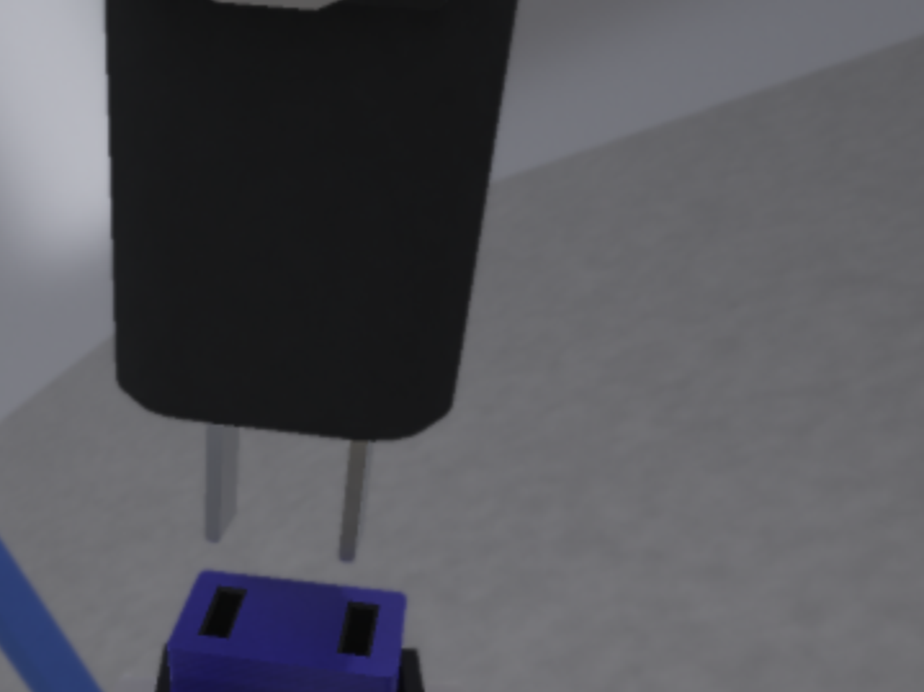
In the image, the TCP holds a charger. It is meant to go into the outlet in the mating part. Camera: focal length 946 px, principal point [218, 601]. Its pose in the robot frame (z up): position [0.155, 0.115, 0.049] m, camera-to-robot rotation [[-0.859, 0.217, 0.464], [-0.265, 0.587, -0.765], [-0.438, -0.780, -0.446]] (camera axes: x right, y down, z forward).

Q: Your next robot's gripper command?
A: Swing the charger's back end 3° left and 6° to the near side, pivoting on its tip. Move the charger 0.6 mm right and 7.1 mm to the near side. Then push it straight in.
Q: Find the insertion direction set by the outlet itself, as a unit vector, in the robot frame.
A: [0.42, 0.00, -0.91]
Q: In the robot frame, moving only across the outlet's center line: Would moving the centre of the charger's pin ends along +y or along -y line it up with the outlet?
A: +y
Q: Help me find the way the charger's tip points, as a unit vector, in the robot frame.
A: [0.45, 0.12, -0.89]
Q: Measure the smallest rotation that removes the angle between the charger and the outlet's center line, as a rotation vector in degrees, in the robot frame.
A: [-6, 2, -3]
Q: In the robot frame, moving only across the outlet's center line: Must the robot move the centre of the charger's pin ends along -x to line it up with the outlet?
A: Yes
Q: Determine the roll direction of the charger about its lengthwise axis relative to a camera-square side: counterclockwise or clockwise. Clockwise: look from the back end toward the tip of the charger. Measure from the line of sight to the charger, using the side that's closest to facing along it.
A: Clockwise
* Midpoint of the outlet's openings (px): [290, 619]
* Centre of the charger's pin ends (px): [284, 539]
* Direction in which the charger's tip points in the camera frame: [-0.03, 0.86, 0.51]
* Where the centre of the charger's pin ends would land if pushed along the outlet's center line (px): [284, 575]
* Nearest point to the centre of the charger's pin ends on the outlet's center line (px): [290, 582]
